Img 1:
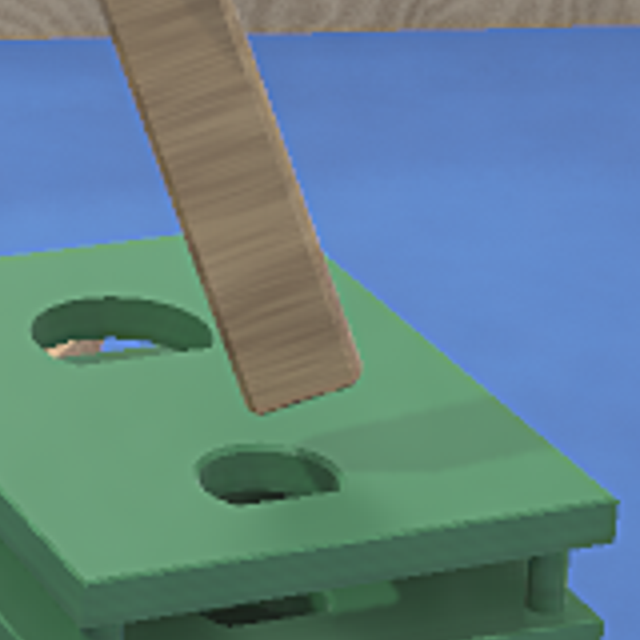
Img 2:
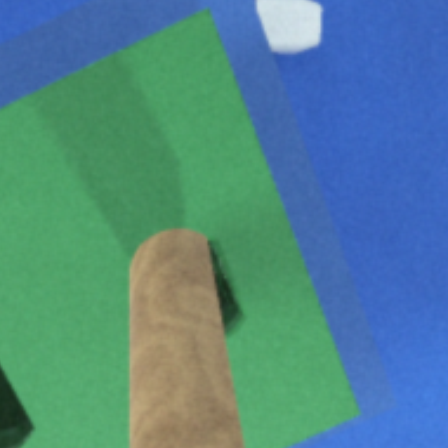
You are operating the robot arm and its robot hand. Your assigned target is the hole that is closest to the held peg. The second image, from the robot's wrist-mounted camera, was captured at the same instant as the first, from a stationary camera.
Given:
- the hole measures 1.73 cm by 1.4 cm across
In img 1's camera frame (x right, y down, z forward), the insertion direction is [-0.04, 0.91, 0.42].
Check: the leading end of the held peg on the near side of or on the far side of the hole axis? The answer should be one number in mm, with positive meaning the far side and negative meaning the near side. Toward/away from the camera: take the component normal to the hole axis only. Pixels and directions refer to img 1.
4.9
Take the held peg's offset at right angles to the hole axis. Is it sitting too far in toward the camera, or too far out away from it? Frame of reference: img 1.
Too far out away from it
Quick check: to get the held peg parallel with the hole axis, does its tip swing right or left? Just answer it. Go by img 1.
left
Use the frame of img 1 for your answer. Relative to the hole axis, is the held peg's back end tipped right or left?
left
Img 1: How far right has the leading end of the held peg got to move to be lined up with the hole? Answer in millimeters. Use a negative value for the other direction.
-3.4
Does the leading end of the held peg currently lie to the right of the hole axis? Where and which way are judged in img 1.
yes
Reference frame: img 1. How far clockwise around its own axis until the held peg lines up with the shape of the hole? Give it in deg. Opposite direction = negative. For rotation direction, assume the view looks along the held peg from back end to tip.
-23
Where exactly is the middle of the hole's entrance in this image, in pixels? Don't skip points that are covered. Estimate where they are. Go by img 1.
(269, 476)
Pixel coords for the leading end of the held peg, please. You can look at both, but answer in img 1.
(305, 388)
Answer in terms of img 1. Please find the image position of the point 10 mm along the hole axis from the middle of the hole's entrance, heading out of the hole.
(275, 402)
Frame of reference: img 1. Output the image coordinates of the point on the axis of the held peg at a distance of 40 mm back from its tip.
(200, 96)
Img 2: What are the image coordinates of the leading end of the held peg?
(178, 273)
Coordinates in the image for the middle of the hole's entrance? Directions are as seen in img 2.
(200, 291)
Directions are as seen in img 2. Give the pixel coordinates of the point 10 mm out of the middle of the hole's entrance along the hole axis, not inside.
(207, 298)
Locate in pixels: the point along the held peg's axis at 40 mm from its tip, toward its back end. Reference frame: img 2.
(194, 432)
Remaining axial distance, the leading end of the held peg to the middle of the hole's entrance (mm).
10.0 mm
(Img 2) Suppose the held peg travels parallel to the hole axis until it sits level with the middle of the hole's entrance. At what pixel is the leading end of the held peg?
(173, 269)
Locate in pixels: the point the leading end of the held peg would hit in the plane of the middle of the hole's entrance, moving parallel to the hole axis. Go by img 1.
(299, 461)
